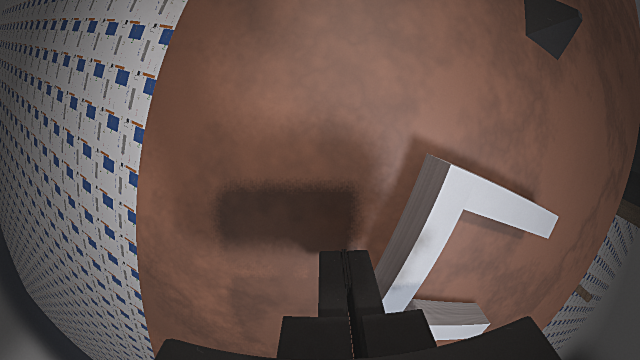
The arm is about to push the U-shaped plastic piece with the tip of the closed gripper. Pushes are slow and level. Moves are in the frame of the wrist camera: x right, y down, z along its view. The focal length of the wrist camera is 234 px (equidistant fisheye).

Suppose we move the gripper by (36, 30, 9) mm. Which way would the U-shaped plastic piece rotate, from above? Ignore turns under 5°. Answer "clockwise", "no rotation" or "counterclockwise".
counterclockwise
